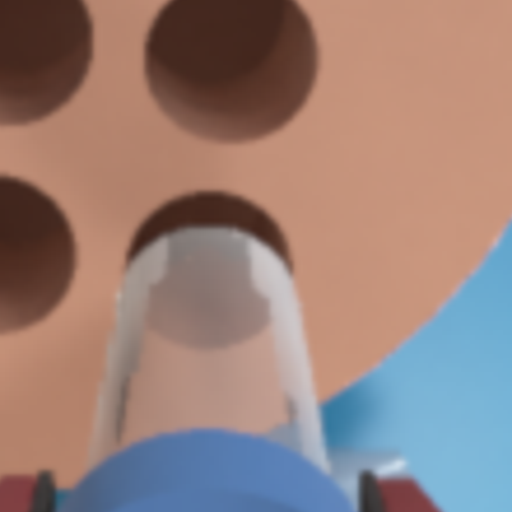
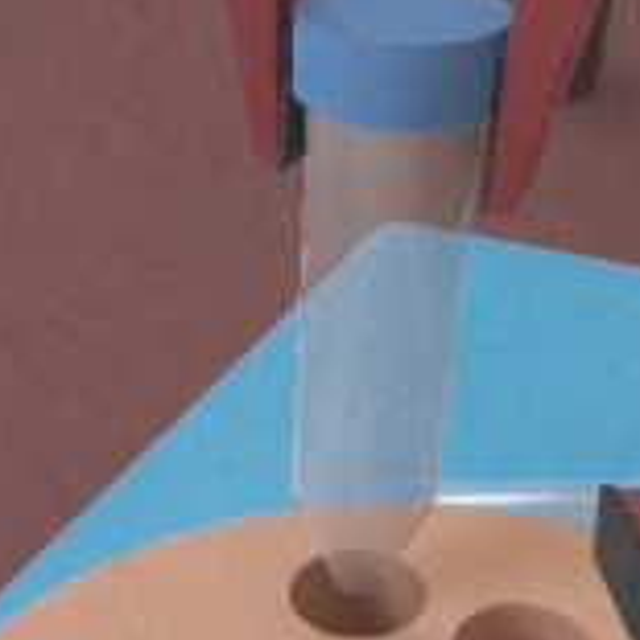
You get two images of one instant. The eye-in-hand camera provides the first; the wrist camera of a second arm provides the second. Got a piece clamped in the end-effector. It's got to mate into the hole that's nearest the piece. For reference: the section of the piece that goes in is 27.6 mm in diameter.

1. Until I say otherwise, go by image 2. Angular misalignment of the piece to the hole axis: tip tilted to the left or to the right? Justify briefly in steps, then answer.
Tip at (356, 583)
50 mm back along its center line: (373, 378)
If it were straight, that would be at (359, 372)
The difference has a component of 13.6 px to the right
At about 5.55 px/mm, that's 13.6 / 5.55 = 2.5 mm
Its rear end leans asin(2.5 / 50) = 3° that way, so its tip points to the left
Final answer: Left
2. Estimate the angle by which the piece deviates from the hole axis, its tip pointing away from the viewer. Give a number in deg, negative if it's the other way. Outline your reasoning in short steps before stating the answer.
If it were straight, the piece would be seen about 50° from end-on
It's seen about 48° from end-on
Its rear end leans 50 - 48 = 2° toward the viewer, so its tip points away from the viewer
Final answer: 2
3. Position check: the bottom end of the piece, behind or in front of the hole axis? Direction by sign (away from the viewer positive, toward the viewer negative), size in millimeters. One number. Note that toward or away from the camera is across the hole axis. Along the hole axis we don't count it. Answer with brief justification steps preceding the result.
Image 2: tip at (356, 583), hole at (357, 592)
Image 1: tip at (207, 266), hole at (208, 272)
Let g be the gap along the axis, d the offset away from image 2's camera, and s the offset to the right in image 2
s ≈ -0.3 mm
In image 2 it looks 1.7 mm out along the axis: 0.76 g + 0.65 d = 1.7
In image 1 it looks -0.9 mm out along the axis: 0.32 g + 0.93 d + 0.18 s = -0.9
Solving: g = 4.3 mm, d = -2.4 mm
Final answer: -2.4
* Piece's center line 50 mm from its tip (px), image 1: (207, 378)
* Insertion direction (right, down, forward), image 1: [-0.04, -0.40, 0.91]
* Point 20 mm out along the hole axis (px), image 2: (358, 514)
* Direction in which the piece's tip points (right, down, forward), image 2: [-0.01, 0.81, 0.59]
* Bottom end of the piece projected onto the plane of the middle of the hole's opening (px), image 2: (355, 599)
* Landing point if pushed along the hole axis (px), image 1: (205, 259)
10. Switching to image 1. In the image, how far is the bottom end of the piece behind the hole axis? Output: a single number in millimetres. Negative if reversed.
-2.3
